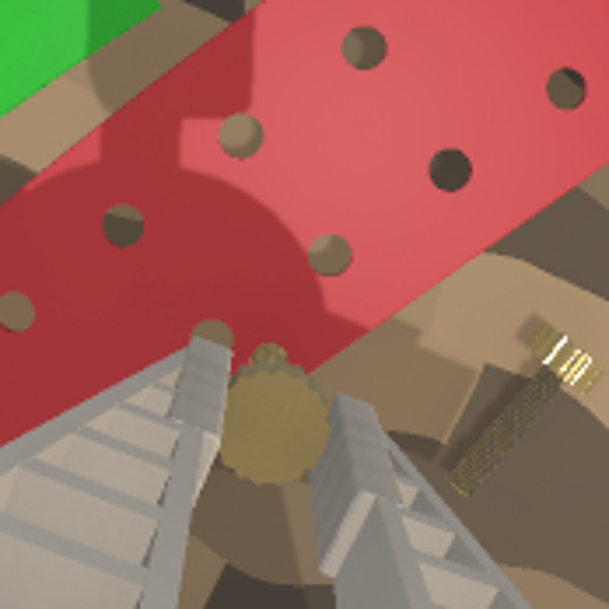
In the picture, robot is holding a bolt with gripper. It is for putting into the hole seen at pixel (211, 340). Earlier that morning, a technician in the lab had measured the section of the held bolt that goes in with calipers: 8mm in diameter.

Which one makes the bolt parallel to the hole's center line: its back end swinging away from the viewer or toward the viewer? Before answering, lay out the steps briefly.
If it were straight, the bolt would be seen about 17° from end-on
It's seen about 14° from end-on
Its back end leans 17 - 14 = 3° toward the viewer, so its tip points away from the viewer
Answer: Away
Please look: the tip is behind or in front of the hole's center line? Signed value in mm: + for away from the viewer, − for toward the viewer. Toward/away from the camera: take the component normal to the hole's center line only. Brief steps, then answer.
Tip at (269, 361), hole at (211, 340)
Gap along the axis ≈ 0.3 mm
Pushed straight in, it lands at (269, 360)
Its miss has a component of 13.9 px away from the viewer
Scale that way ≈ 4.66 px/mm
Offset = 13.9 / 4.66 = 3.0 mm
Answer: 3.0
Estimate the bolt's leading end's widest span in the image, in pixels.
37
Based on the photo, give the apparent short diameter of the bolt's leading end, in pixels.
36
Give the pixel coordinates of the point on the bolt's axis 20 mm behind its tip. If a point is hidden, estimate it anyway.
(269, 387)
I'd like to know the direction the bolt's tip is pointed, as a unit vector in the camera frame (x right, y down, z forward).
[-0.02, -0.24, 0.97]
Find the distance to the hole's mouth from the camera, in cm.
18.0 cm
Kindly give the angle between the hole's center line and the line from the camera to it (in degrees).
16
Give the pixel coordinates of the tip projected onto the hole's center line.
(211, 340)
